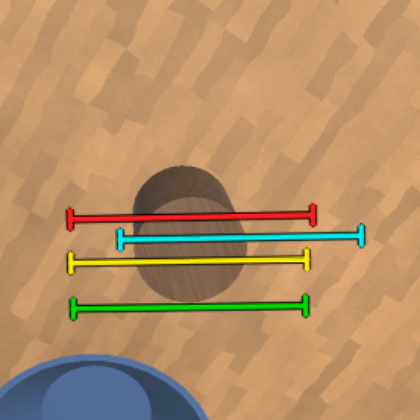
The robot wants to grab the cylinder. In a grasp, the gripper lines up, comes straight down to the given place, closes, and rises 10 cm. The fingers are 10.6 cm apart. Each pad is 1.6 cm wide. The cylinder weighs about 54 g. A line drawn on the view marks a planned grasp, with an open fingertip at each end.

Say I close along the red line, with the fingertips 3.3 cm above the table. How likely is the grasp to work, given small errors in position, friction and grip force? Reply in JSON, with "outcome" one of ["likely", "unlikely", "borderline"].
{"outcome": "likely"}
